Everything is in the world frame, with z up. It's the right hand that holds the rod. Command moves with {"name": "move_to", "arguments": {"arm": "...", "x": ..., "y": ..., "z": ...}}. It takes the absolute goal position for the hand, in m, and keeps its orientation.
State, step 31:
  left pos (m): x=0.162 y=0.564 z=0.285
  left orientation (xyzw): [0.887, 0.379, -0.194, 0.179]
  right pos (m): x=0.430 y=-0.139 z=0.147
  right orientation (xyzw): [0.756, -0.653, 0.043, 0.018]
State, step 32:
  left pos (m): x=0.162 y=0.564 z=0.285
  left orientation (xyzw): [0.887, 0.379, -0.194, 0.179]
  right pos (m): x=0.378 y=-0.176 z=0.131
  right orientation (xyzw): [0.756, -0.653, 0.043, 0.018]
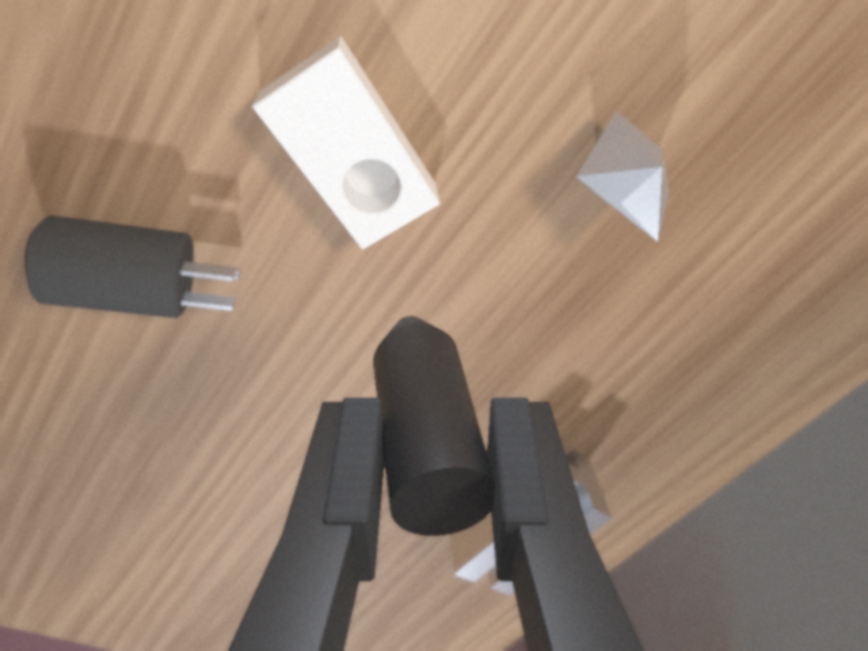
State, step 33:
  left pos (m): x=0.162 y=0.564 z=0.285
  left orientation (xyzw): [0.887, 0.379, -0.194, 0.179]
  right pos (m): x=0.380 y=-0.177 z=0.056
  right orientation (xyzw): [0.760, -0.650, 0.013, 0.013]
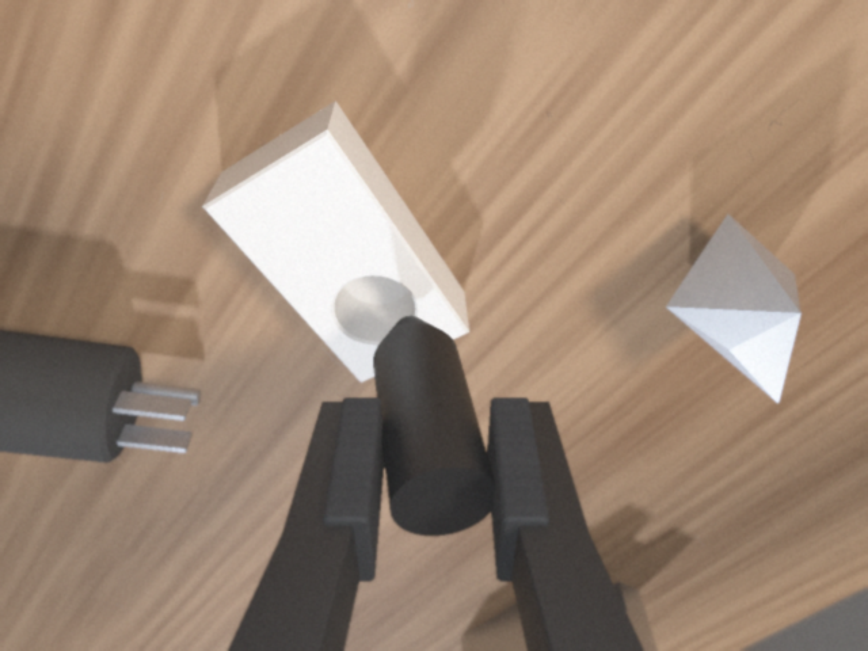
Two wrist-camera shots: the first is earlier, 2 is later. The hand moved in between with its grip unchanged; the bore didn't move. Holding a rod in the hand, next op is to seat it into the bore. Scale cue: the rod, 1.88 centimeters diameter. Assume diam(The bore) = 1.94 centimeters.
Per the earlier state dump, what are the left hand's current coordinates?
x=0.162 y=0.564 z=0.285
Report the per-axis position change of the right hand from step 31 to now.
x=-0.050 y=-0.038 z=-0.091
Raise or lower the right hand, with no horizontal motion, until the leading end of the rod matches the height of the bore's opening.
{"name": "move_to", "arguments": {"arm": "right", "x": 0.380, "y": -0.177, "z": 0.050}}
